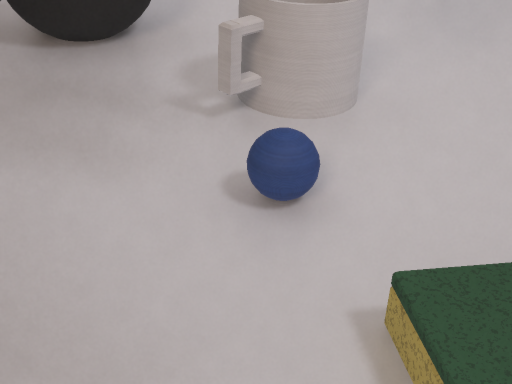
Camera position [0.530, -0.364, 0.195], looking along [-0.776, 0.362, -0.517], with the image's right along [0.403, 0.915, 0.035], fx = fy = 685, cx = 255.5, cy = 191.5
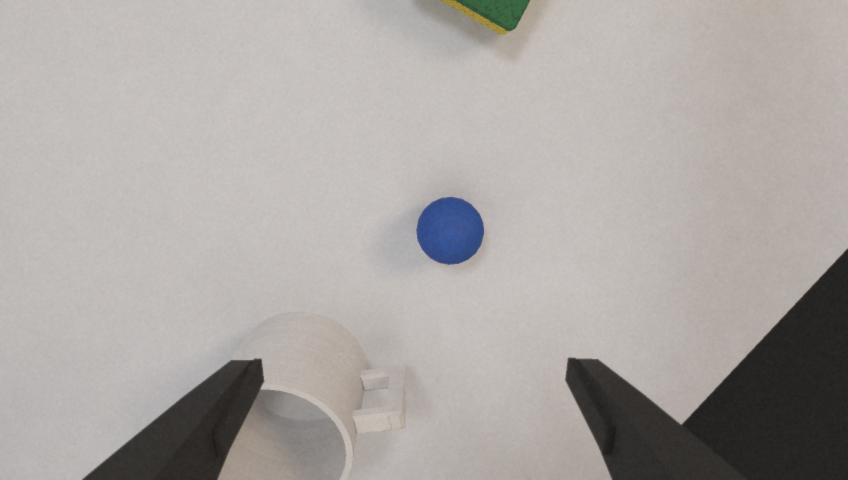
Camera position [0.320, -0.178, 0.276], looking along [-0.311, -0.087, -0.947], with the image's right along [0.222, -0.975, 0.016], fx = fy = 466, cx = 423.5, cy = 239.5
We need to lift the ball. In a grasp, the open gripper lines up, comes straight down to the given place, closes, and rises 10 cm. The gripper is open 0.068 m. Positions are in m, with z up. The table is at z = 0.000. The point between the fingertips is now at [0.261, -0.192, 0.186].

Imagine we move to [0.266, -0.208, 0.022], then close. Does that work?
No

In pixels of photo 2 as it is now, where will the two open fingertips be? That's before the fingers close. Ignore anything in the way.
[386, 194] and [507, 194]

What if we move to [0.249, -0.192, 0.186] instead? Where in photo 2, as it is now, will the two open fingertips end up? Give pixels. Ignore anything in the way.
[257, 411] and [550, 409]

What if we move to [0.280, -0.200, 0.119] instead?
[354, 215] and [548, 216]
